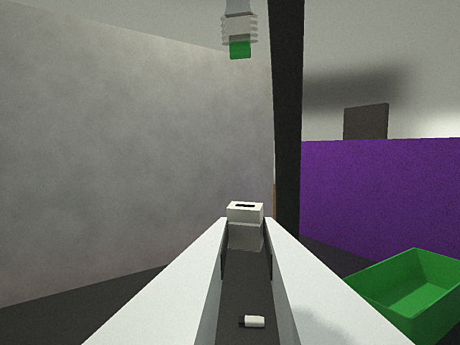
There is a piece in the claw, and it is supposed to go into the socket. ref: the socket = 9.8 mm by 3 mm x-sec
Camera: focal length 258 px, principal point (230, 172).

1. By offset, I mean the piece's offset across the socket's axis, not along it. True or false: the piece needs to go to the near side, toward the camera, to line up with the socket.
False
